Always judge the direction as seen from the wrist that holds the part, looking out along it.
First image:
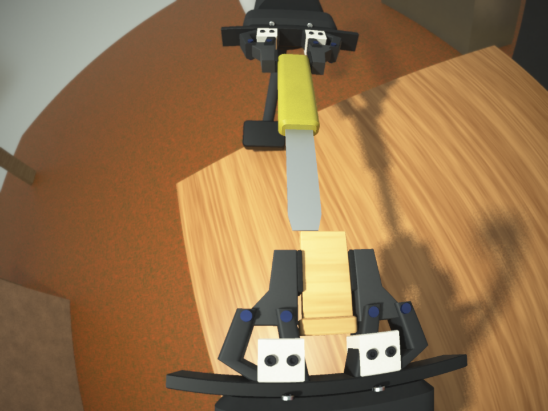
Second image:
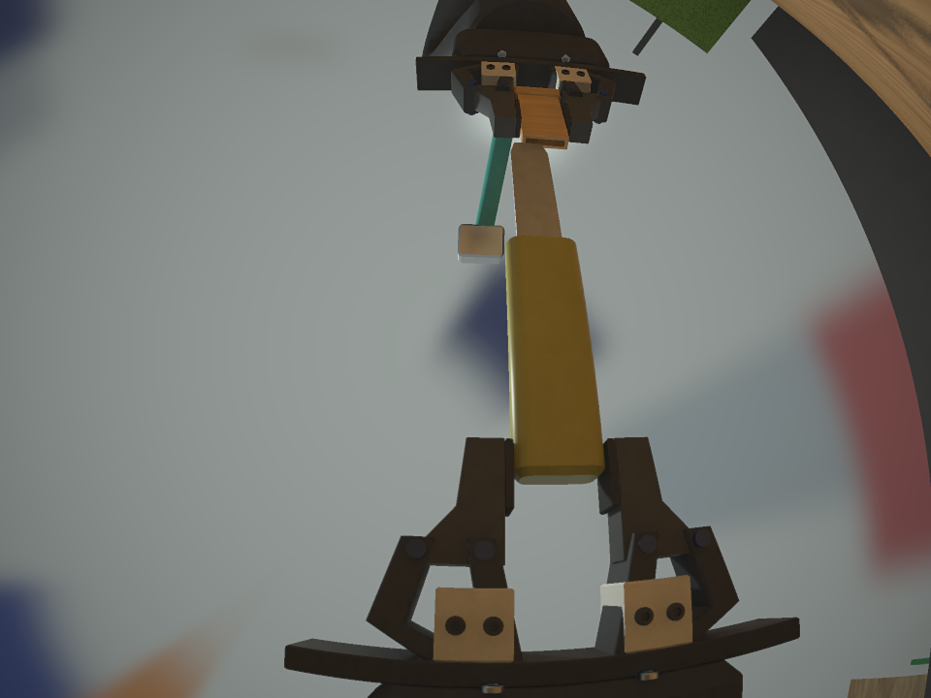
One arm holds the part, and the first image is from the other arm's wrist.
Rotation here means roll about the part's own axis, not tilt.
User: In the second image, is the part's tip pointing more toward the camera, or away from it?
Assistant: away

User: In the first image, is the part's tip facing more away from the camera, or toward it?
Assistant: toward
